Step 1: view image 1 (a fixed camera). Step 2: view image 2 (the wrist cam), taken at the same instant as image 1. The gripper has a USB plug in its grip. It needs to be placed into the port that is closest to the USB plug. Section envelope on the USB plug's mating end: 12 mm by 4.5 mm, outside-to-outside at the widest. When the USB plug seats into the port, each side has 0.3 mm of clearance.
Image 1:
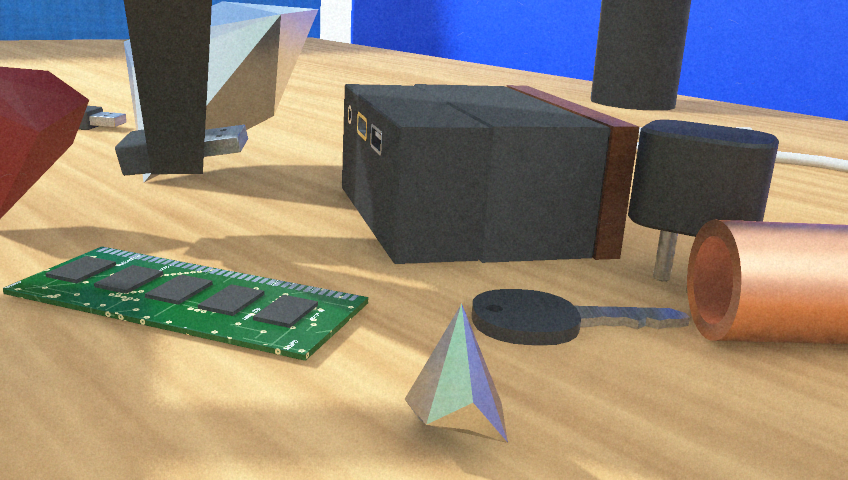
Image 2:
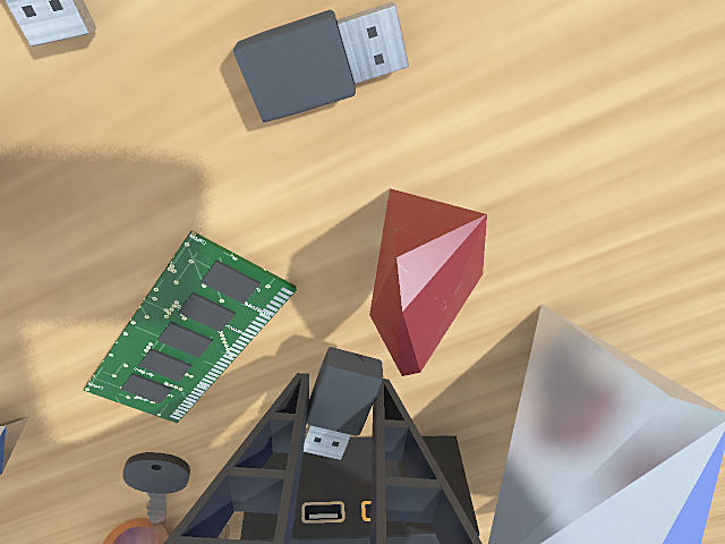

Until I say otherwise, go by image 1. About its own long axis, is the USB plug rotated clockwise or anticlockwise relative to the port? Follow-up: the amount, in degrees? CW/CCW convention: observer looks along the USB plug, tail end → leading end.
Clockwise, 5°

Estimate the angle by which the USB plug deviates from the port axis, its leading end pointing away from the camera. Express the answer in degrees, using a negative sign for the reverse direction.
-17

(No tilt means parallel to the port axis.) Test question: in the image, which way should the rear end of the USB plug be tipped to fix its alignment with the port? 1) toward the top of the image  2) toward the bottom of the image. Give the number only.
1

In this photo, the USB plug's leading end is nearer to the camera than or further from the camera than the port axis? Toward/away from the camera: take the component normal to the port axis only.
Nearer

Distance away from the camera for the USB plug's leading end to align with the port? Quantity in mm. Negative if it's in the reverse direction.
1.2
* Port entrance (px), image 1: x=376, y=139
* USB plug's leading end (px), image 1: x=243, y=138
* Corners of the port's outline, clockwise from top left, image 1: x=371, y=126, x=381, y=134, x=380, y=152, x=371, y=143
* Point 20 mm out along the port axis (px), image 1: x=307, y=138
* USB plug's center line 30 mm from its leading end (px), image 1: x=137, y=151
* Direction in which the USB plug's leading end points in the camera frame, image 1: [0.99, -0.12, -0.03]
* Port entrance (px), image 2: x=323, y=512
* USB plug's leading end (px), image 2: x=321, y=450
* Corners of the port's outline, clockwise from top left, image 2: x=304, y=505, x=341, y=504, x=341, y=519, x=304, y=520
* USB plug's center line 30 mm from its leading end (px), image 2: x=352, y=370
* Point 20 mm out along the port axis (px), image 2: x=324, y=481
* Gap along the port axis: 38.1 mm
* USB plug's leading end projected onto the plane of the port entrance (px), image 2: x=319, y=513
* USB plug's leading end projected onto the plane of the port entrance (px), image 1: x=377, y=138

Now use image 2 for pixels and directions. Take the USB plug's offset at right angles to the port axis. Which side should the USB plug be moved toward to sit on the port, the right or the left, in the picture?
right

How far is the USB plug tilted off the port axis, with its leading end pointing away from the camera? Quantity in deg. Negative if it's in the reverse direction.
-12

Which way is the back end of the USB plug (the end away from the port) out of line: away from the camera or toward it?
Away from the camera
